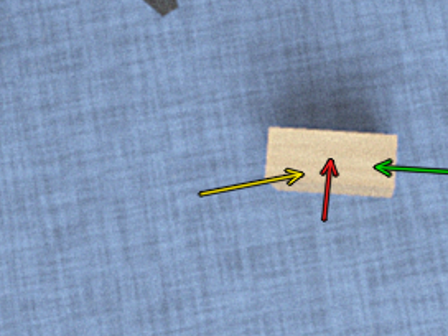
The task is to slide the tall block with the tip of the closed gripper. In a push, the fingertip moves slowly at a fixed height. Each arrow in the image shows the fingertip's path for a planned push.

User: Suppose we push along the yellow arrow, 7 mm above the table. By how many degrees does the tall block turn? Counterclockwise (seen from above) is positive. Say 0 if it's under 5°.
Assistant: 0
